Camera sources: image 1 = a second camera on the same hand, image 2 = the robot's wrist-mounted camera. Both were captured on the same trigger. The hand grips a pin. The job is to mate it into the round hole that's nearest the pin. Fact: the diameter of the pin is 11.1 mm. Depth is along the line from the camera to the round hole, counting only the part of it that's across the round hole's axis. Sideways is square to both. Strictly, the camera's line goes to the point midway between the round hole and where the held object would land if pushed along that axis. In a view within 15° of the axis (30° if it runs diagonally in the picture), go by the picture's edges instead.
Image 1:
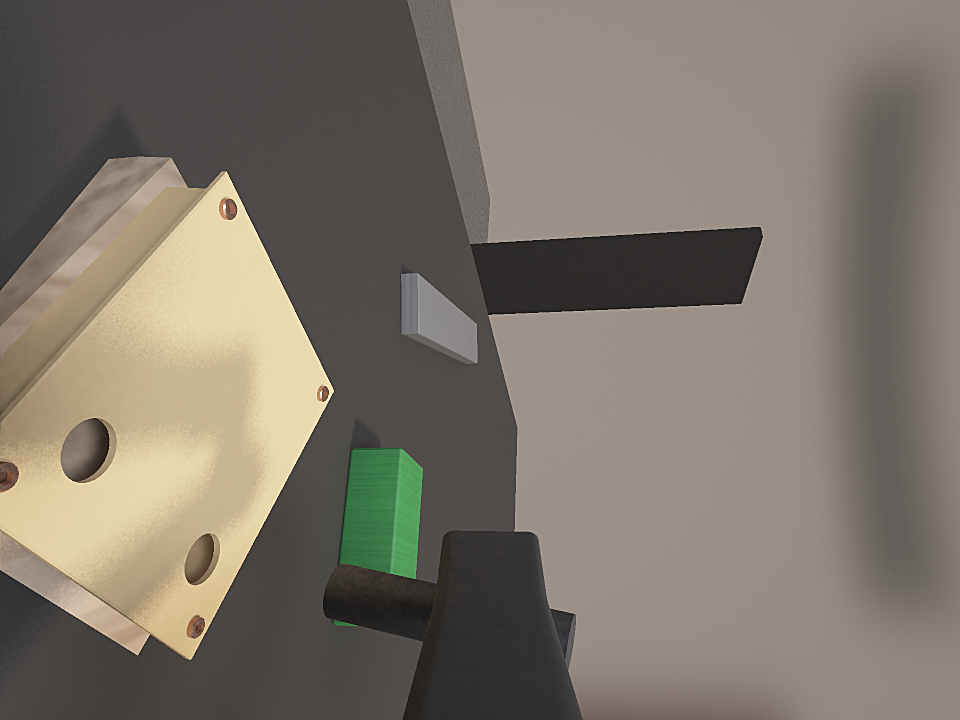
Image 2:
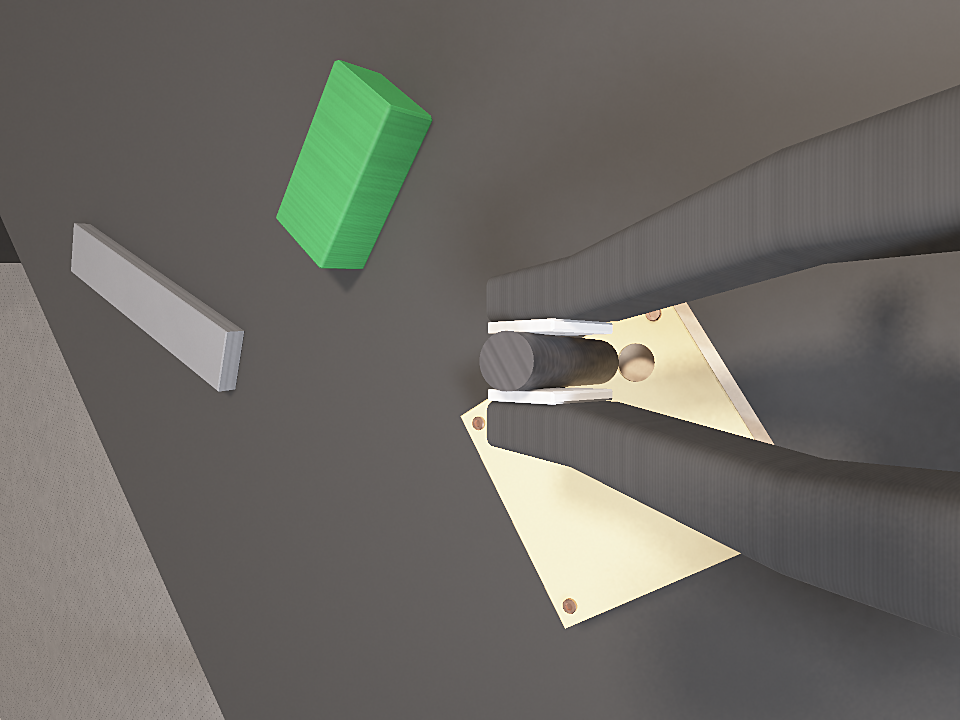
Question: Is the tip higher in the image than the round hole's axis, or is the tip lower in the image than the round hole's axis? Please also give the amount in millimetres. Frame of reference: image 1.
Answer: 0.0 mm
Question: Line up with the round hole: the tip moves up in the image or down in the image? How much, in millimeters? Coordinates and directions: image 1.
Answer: 0.0 mm
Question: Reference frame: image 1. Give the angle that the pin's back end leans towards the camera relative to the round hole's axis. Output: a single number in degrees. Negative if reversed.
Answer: 0
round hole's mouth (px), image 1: (202, 559)
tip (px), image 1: (336, 590)
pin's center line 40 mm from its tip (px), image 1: (523, 634)
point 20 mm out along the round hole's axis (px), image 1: (281, 577)
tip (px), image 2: (597, 361)
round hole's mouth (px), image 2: (635, 362)
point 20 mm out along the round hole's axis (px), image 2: (613, 362)
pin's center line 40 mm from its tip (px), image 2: (527, 361)
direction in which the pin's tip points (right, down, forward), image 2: [0.48, 0.00, 0.88]
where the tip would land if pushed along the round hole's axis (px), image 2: (635, 362)
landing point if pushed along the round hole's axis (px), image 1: (202, 559)
